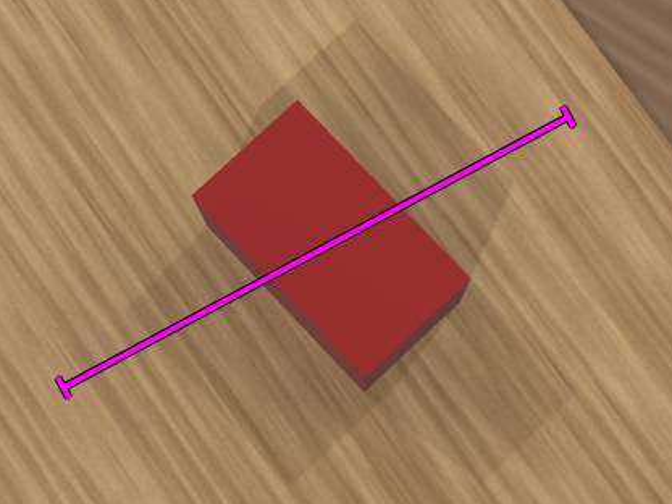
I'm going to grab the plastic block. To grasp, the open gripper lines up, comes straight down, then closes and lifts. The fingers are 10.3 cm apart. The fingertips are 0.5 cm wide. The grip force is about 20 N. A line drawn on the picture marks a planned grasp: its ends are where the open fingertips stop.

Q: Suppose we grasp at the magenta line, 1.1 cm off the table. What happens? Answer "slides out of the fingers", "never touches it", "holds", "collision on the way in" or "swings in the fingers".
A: holds
